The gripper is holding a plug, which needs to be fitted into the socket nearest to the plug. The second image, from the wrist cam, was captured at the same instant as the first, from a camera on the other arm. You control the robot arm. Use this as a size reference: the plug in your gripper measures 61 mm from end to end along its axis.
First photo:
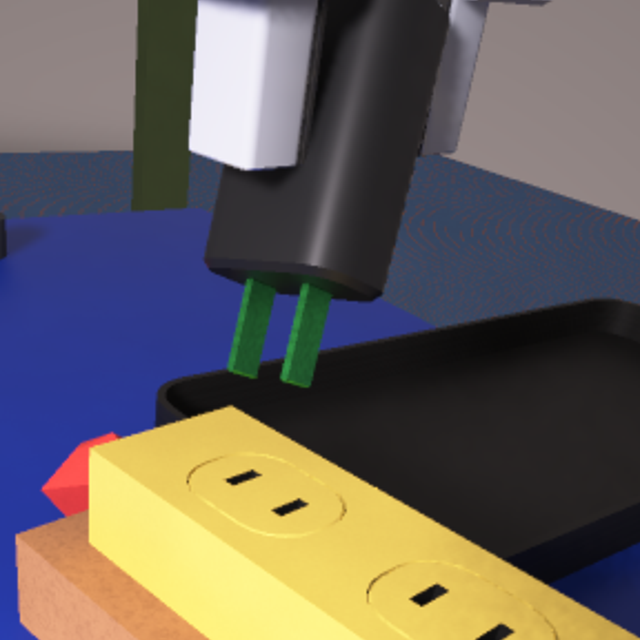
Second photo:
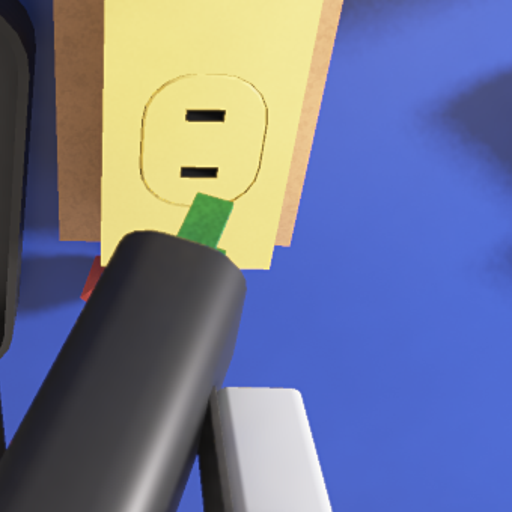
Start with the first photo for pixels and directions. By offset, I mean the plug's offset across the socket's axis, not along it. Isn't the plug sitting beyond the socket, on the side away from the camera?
Yes
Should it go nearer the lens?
Yes
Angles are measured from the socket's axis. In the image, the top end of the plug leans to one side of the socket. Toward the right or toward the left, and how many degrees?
Toward the right, 5°
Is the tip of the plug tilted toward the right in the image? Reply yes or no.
no
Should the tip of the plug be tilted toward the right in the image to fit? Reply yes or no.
yes
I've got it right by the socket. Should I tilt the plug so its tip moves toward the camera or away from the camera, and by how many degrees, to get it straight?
Tip away from the camera, 26°
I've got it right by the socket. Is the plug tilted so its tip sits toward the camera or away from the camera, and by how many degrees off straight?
Tip toward the camera, 26°
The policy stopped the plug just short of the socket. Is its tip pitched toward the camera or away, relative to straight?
Its tip is pitched toward the camera.
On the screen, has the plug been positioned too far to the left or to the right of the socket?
It has been positioned too far to the left.
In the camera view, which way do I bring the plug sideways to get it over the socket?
To the right
